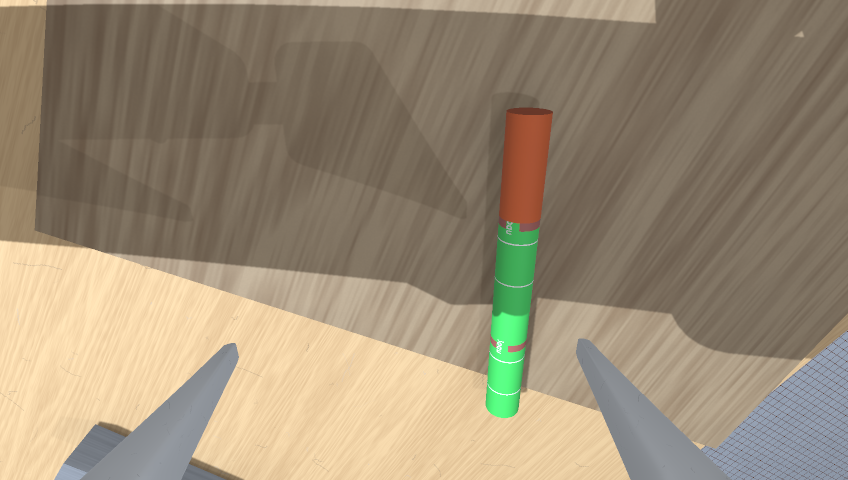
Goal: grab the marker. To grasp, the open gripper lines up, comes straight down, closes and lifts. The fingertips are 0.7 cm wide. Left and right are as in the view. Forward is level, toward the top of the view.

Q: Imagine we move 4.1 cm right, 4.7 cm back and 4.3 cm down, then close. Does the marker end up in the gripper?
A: No.

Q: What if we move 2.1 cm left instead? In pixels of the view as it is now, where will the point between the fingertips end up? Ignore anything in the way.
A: (336, 349)

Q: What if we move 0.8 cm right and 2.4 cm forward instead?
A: (435, 276)

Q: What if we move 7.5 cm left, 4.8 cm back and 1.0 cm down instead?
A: (203, 438)

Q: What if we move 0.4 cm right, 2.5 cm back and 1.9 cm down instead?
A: (420, 368)

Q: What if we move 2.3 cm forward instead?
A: (406, 282)

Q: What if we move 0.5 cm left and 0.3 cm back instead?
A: (392, 356)

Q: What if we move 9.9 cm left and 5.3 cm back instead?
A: (122, 473)
